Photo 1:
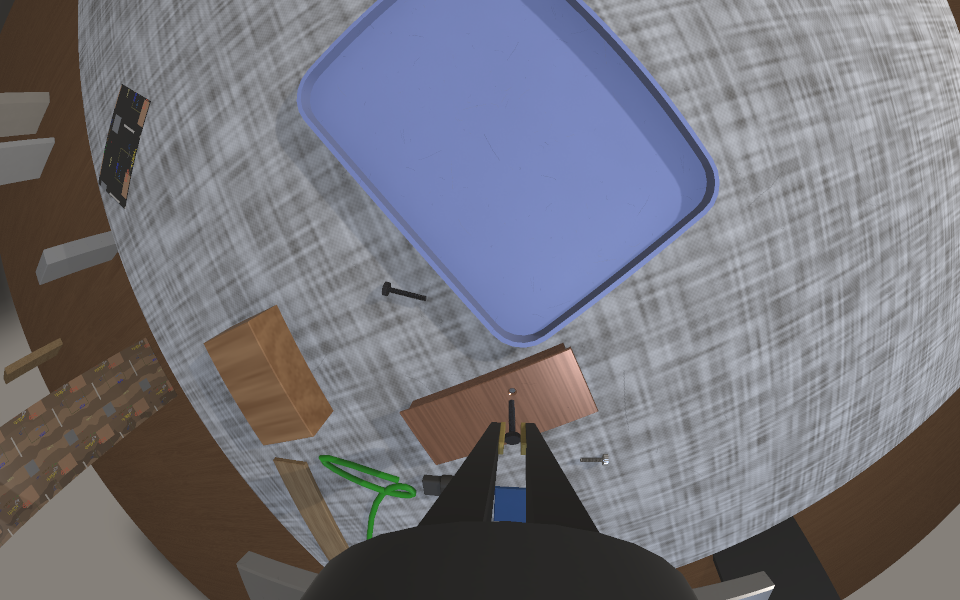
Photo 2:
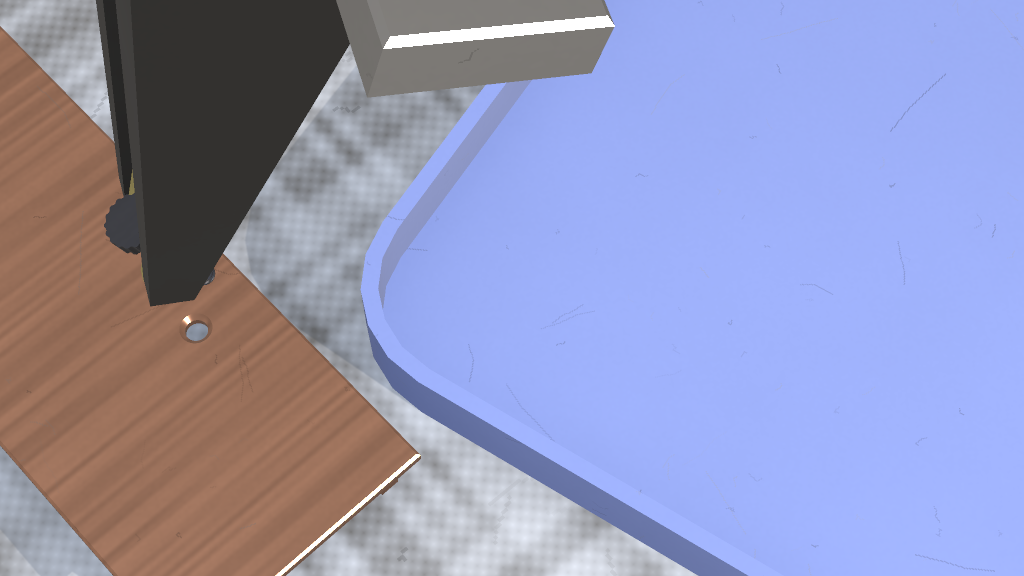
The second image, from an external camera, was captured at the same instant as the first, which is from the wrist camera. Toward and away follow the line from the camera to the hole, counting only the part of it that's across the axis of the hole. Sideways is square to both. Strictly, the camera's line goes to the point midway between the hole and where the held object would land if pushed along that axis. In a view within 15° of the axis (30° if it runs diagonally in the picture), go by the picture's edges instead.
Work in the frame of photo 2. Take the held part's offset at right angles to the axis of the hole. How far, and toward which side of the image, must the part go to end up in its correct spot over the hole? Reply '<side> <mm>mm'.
left 3.6mm
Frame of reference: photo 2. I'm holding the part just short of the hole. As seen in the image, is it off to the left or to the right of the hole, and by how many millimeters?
To the right, 3.6 mm
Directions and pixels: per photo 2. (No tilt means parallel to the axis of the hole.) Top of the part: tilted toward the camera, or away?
Toward
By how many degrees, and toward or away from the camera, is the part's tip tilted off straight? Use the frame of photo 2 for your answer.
3 degrees, away from the camera.
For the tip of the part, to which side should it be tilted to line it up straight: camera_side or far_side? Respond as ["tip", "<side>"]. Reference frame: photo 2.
["tip", "camera_side"]
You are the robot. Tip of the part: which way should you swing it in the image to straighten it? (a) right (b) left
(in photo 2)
b
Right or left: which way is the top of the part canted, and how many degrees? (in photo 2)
Left, 17 degrees
